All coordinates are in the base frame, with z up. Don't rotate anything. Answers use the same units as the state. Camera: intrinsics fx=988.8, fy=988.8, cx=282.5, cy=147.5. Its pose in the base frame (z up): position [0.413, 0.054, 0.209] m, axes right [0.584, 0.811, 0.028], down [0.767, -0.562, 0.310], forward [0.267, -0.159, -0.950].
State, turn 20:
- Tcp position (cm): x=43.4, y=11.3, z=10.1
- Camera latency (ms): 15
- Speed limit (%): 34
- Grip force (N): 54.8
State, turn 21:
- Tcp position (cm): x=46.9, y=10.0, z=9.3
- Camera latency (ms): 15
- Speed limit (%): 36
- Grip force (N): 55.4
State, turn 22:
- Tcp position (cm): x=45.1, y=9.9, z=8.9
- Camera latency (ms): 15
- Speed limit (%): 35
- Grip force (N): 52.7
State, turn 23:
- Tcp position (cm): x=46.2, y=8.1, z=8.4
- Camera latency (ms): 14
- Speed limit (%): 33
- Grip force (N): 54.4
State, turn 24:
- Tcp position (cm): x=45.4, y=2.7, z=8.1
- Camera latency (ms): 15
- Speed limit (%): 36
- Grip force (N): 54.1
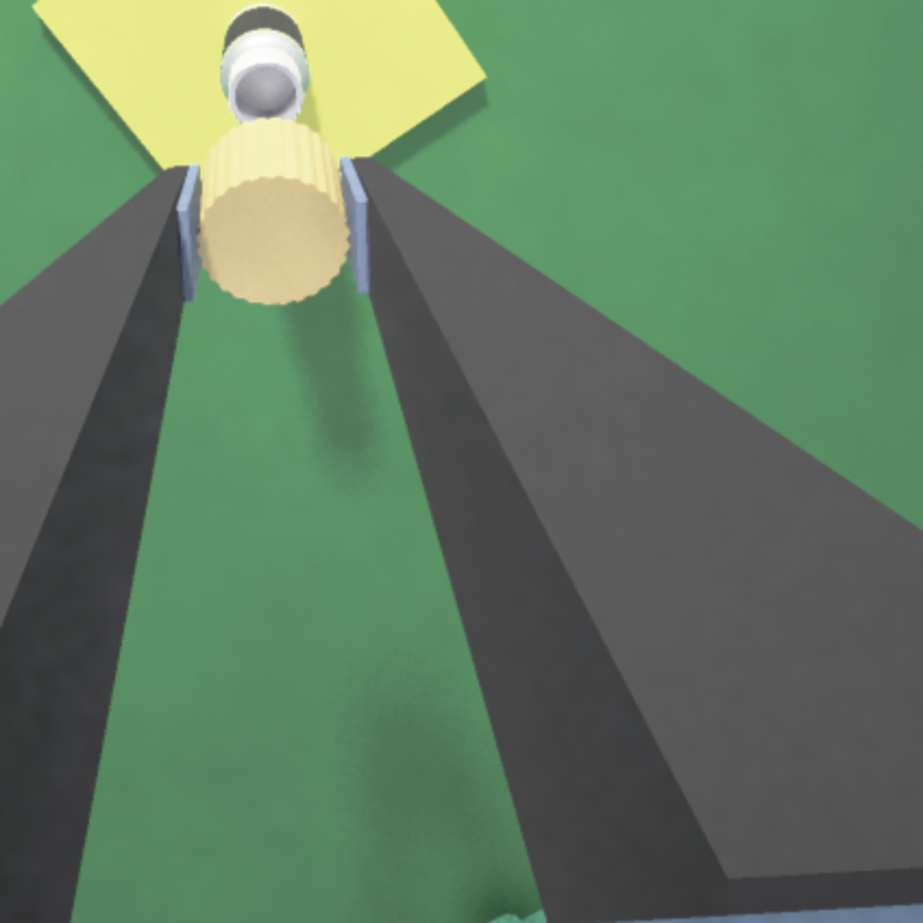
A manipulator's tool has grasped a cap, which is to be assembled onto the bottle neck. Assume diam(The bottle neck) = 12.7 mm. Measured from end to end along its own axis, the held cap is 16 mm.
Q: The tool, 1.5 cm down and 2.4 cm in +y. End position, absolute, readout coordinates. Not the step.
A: x=45.4, y=5.1, z=6.6
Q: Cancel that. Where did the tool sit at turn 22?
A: x=45.1, y=9.9, z=8.9
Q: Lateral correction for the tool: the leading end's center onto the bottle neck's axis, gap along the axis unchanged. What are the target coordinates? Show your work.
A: Now at x=45.4, y=2.7, z=8.1
Move by x=-0.4, y=0.2, z=0.0
x: 45.4 - 0.4 = 45.0
y: 2.7 + 0.2 = 2.9
z: 8.1 + 0.0 = 8.1
Answer: x=45.0, y=2.9, z=8.1
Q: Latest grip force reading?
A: 54.1 N
